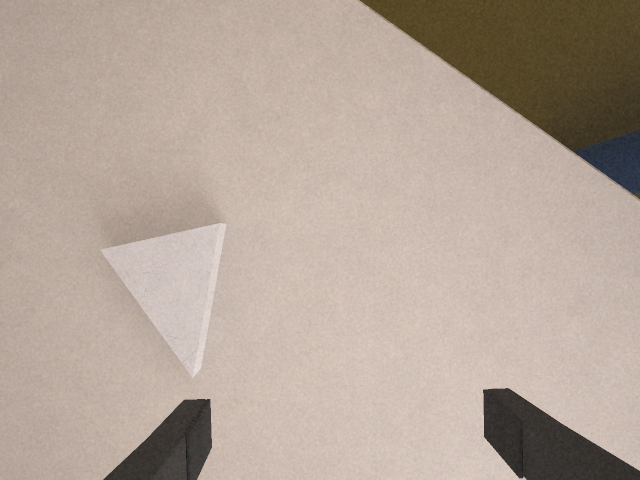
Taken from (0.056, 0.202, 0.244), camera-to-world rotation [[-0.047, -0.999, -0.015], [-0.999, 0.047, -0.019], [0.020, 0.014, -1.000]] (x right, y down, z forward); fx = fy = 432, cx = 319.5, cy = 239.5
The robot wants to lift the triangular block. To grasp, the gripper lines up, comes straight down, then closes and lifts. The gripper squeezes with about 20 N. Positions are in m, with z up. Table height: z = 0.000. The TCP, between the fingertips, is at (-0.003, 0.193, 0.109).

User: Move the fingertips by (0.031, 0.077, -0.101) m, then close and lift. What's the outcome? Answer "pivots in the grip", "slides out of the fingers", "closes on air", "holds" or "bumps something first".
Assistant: holds
